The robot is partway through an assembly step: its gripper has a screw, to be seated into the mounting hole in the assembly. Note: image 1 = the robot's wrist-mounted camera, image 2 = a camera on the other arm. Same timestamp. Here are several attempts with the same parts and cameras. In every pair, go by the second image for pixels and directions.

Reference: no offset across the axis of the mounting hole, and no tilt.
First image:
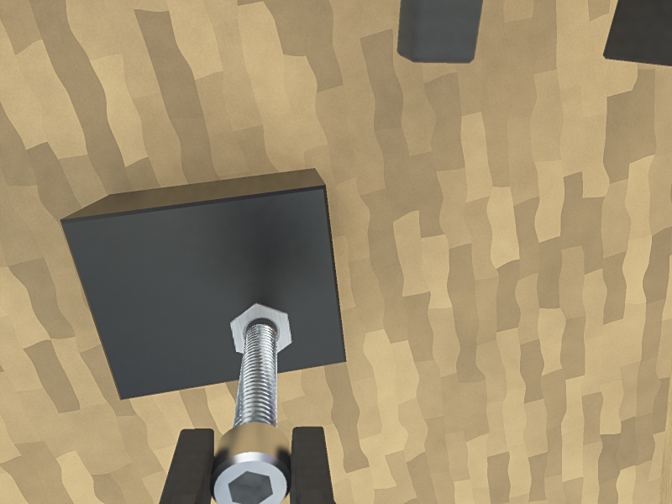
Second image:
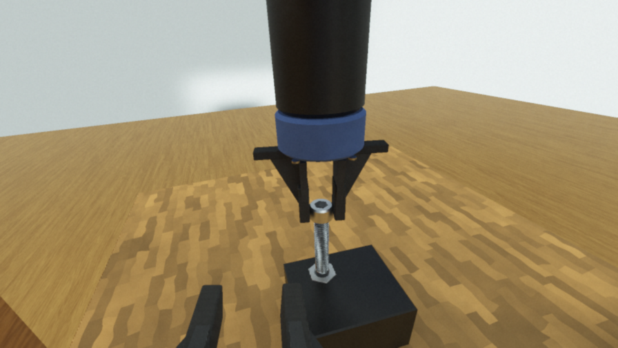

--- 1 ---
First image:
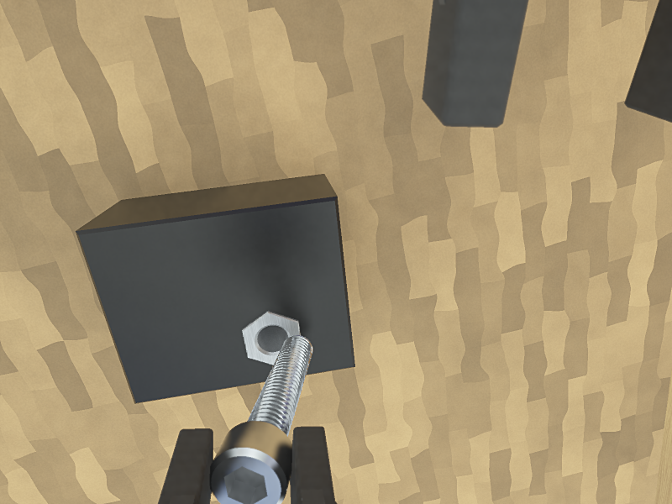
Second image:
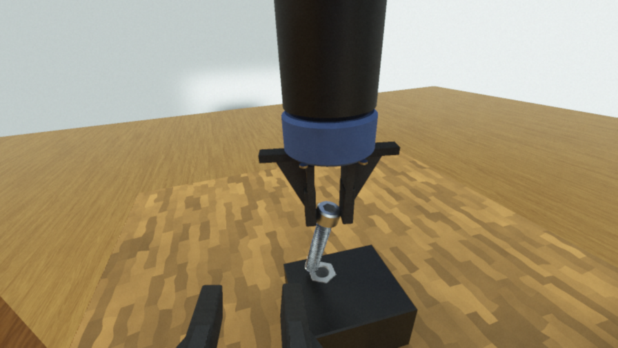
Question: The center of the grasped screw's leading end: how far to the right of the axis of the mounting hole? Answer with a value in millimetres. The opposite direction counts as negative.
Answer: -9.5

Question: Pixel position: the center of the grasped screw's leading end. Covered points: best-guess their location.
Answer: (311, 267)

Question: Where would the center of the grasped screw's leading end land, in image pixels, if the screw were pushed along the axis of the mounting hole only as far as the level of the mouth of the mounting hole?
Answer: (311, 272)

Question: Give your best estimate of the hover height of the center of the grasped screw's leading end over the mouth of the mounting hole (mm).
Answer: 6.0

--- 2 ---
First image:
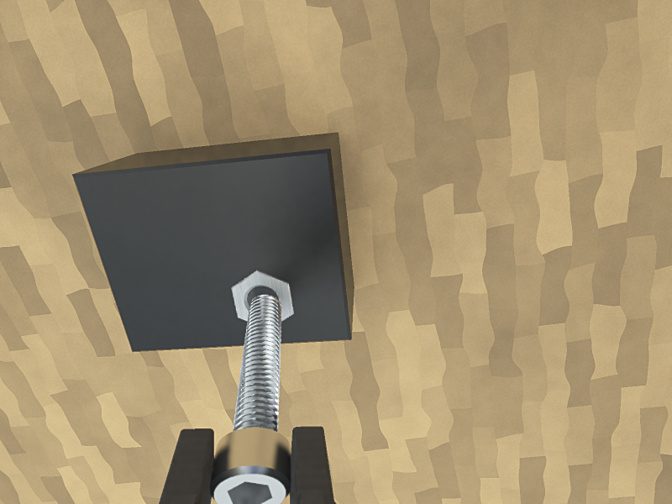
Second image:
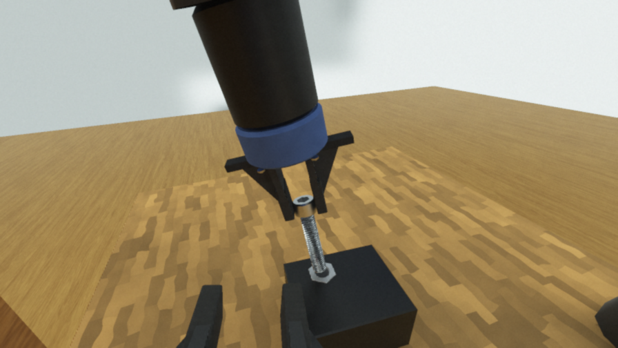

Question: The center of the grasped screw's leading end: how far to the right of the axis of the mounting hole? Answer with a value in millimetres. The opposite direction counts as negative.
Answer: -2.0

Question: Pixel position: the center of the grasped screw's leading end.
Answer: (319, 268)

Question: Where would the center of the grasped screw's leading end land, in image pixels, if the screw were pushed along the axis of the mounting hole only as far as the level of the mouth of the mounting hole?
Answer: (319, 271)

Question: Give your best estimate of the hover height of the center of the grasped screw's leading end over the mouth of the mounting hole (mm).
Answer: 3.8

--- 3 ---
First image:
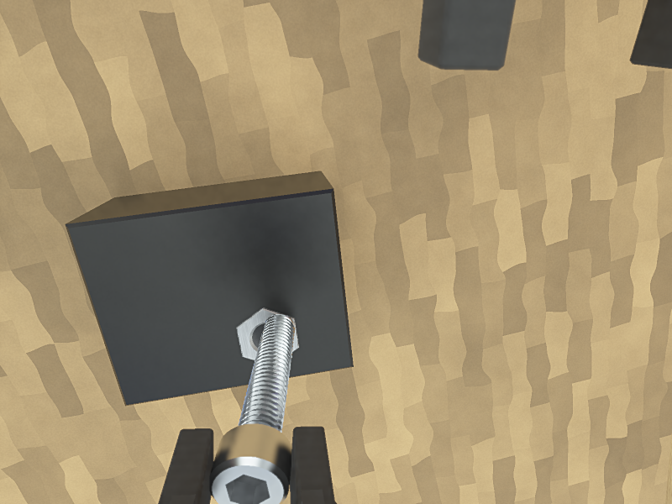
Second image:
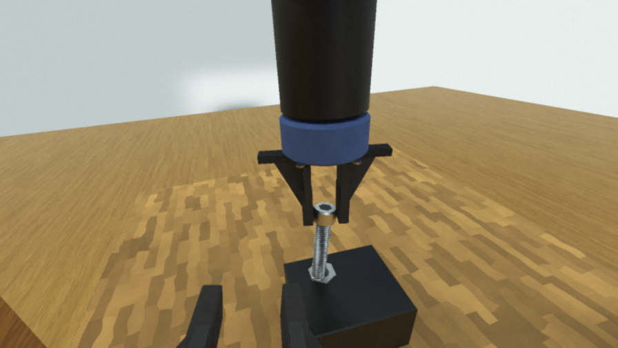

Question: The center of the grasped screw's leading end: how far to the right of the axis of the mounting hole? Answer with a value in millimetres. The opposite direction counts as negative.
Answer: -3.6

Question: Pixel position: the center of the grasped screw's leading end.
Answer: (318, 275)

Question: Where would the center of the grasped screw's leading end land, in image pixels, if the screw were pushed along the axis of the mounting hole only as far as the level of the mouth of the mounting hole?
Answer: (318, 276)

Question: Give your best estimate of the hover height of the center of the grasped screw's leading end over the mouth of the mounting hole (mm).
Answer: 0.9

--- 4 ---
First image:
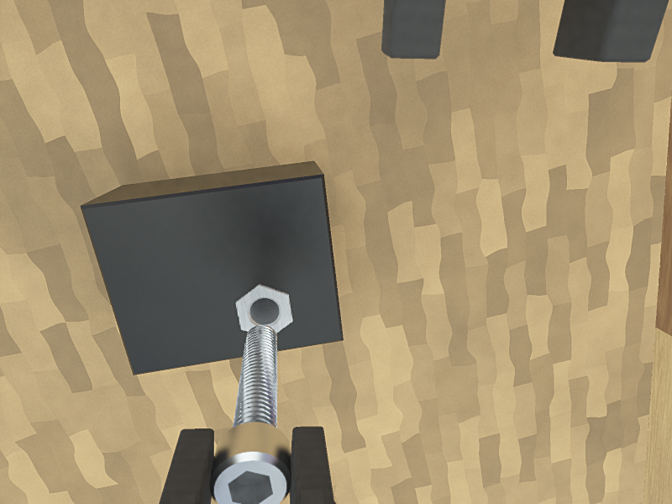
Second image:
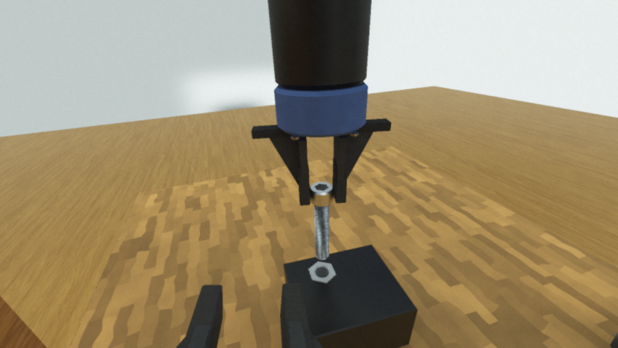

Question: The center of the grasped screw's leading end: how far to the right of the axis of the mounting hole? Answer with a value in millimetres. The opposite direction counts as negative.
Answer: 0.4

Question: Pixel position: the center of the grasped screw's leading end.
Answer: (322, 255)

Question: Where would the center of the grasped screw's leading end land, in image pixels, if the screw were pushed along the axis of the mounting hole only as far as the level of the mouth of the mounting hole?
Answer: (322, 269)

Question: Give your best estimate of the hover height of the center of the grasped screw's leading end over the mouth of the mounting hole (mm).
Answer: 17.1
